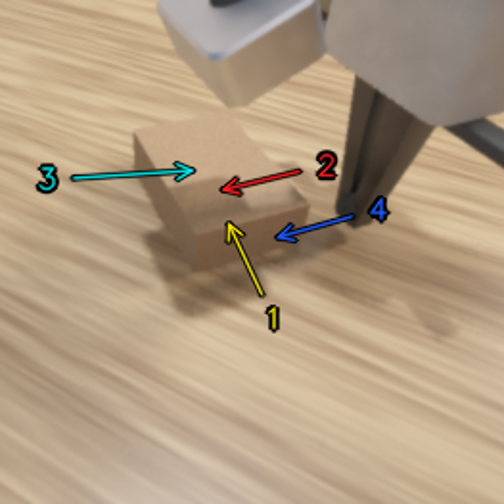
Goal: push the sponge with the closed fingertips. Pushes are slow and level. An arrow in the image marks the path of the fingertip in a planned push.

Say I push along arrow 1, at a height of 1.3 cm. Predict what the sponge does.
It slides along with almost no turn.
